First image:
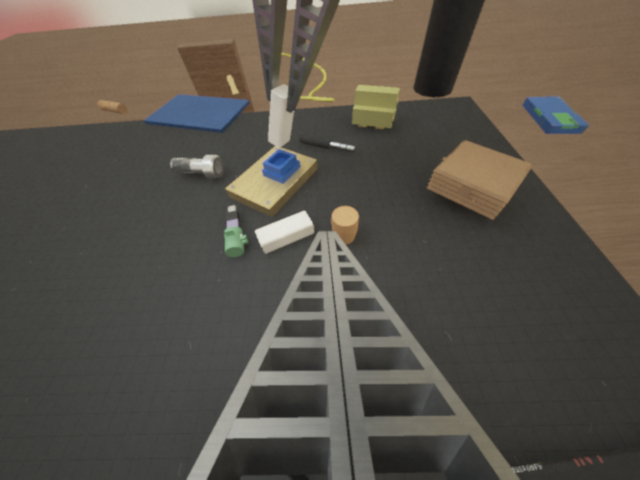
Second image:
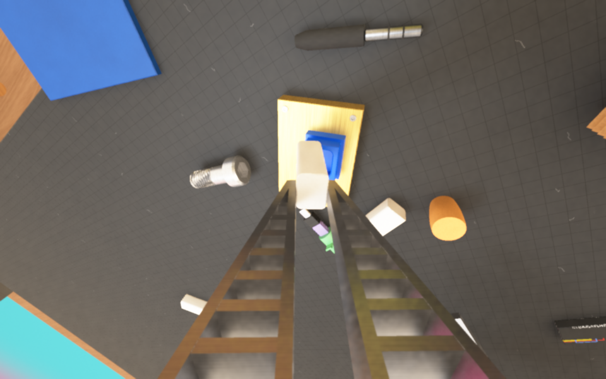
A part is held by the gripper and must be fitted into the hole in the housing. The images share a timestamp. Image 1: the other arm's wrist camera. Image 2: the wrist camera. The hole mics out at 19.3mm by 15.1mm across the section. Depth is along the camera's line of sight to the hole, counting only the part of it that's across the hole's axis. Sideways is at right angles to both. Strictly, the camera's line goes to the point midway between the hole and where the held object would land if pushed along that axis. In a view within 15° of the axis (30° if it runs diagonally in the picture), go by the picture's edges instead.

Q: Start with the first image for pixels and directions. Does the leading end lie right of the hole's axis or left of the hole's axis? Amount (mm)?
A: right, 3.6 mm
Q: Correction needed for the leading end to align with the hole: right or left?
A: left
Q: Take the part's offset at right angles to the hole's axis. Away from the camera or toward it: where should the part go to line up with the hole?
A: Toward it
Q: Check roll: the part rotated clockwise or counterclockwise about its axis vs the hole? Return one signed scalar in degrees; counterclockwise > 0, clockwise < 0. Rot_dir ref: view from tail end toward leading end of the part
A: 1.1
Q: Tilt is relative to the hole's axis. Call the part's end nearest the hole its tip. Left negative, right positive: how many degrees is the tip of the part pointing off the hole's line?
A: -15.9°
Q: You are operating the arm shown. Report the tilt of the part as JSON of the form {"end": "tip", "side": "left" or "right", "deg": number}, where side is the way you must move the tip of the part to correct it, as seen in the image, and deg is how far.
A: {"end": "tip", "side": "right", "deg": 15.9}
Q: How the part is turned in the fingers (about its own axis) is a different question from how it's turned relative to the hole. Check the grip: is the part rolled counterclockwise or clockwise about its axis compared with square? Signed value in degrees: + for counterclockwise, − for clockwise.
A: -1.6
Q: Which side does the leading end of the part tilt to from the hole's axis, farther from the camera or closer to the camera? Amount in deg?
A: farther, 6.8 degrees
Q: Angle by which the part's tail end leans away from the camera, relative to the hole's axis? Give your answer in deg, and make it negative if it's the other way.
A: -6.8
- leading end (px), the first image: (279, 140)
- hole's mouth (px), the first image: (279, 158)
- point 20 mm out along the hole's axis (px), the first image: (274, 139)
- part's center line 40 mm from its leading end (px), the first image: (283, 98)
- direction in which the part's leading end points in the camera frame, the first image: [-0.24, 0.52, 0.82]
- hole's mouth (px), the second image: (320, 163)
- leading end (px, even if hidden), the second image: (308, 155)
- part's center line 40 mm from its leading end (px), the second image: (311, 186)
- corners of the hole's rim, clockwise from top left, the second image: (309, 148), (332, 151), (329, 177), (308, 173)
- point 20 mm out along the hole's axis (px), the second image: (312, 178)
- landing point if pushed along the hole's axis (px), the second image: (313, 147)
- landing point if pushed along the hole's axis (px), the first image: (281, 151)
